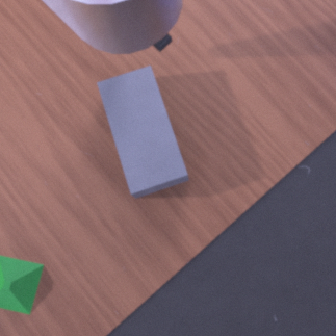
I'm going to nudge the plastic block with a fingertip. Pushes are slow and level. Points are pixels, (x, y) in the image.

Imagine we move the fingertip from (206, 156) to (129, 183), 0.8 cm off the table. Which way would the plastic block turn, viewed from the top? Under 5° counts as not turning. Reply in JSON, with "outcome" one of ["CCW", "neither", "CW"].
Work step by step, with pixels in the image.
In the image, it goes mostly left.
The center of mass is at (143, 131).
The push's line passes below the center of mass.
Pushing left, below the center of mass, turns it clockwise.
Answer: {"outcome": "CW"}
